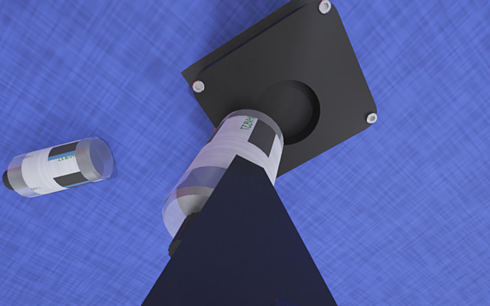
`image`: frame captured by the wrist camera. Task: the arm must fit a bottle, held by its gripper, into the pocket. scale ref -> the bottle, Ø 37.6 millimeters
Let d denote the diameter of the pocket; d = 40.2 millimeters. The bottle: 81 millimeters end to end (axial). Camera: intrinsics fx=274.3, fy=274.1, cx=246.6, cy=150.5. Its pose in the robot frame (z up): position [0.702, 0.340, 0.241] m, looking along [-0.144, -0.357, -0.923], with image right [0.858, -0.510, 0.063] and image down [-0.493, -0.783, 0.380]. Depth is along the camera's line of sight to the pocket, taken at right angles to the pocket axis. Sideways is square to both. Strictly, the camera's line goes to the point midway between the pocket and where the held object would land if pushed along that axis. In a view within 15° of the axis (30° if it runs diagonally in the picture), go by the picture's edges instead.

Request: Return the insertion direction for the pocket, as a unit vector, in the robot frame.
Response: [0.00, 0.00, -1.00]

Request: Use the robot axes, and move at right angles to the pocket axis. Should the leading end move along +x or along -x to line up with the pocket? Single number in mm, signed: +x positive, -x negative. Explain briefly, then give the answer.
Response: Move right ≈ 25.4 mm, along [1.00, -0.09, 0.00]
Move to the far side ≈ 0.4 mm, along [-0.09, -1.00, 0.00]
x: 25.4 × 1.0 + 0.4 × -0.09 = 25.4 mm
So: 25.4

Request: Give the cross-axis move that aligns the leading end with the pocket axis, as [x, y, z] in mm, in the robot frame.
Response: [25.2, -2.6, 0.0]

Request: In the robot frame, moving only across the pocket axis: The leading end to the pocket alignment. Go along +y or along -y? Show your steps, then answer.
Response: Move right ≈ 25.4 mm, along [1.00, -0.09, 0.00]
Move to the far side ≈ 0.4 mm, along [-0.09, -1.00, 0.00]
y: 25.4 × -0.09 + 0.4 × -1.0 = -2.7 mm
So: -y

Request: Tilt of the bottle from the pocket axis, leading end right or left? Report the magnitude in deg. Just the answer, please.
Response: Right, 19°

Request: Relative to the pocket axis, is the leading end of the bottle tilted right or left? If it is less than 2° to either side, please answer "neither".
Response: Right
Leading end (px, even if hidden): (250, 138)
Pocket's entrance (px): (287, 113)
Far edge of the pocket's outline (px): (299, 141)
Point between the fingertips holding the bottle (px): (218, 210)
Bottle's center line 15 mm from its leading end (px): (244, 152)
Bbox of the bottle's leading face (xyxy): [222, 111, 280, 163]
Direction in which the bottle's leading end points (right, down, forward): [0.23, -0.52, 0.82]
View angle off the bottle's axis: 32°
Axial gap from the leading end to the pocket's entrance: 13.0 mm
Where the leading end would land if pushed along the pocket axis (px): (249, 131)
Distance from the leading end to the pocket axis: 25.4 mm
